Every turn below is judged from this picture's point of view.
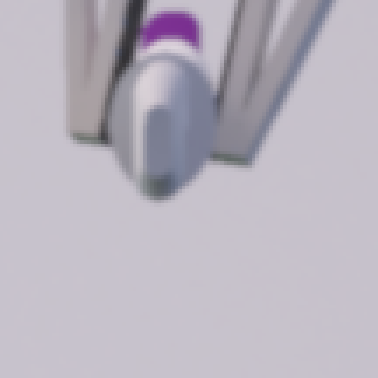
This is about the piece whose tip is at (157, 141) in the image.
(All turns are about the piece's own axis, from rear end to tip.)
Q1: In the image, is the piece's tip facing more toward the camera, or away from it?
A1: Toward
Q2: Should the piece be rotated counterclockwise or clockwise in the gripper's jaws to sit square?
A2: Clockwise
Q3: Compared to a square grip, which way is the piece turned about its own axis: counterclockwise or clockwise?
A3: Counterclockwise
